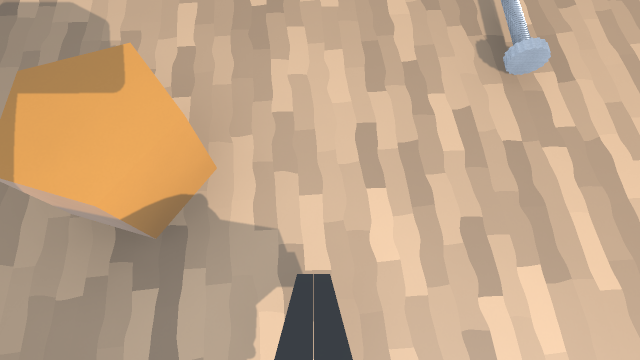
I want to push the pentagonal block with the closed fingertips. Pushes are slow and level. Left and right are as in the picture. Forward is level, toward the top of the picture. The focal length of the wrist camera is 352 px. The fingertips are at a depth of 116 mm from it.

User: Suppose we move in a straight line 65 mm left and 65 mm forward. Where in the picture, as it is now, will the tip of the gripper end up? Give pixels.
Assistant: (151, 118)

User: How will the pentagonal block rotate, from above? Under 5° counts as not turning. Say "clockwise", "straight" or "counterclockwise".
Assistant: counterclockwise
